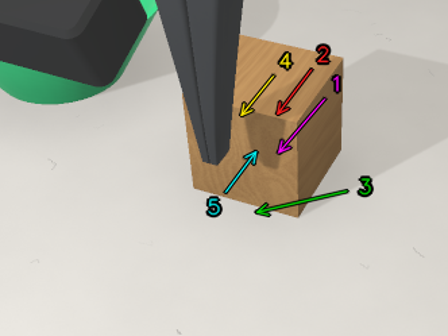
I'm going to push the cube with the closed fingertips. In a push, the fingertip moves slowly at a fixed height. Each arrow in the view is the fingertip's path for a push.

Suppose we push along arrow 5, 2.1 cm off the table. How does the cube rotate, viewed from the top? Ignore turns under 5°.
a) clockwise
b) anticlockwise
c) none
c
